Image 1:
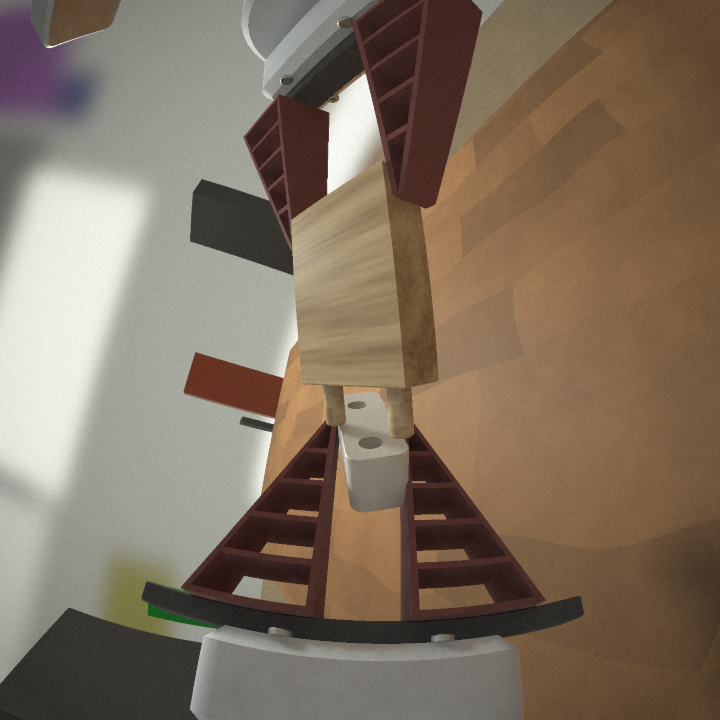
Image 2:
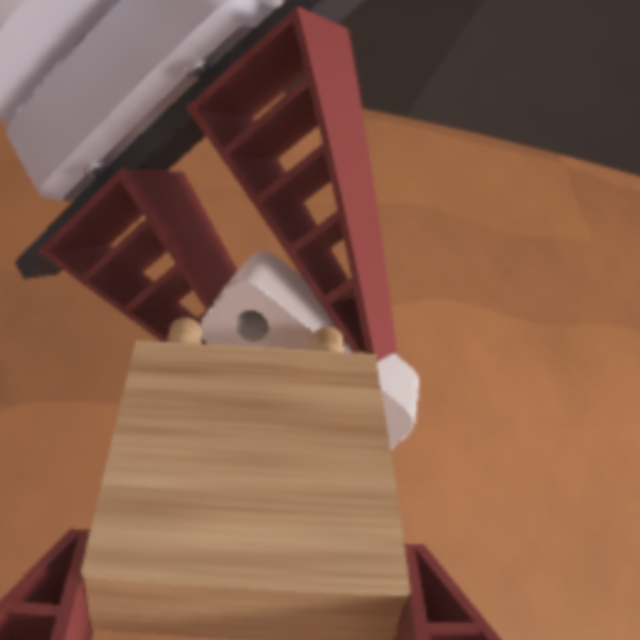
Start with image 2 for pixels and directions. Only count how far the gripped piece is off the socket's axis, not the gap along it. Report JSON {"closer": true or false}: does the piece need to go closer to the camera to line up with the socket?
{"closer": false}

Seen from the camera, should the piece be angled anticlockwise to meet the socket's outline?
No

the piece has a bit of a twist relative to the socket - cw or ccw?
ccw

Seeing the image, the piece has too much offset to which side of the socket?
The left

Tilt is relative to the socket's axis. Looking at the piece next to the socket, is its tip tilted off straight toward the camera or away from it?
Its tip is tilted off toward the camera.

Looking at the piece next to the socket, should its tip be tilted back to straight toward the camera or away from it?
Its tip should be tilted back away from the camera.

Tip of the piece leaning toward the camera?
Yes

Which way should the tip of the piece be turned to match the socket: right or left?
Right

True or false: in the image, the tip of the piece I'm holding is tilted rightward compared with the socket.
False

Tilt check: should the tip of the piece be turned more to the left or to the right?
right
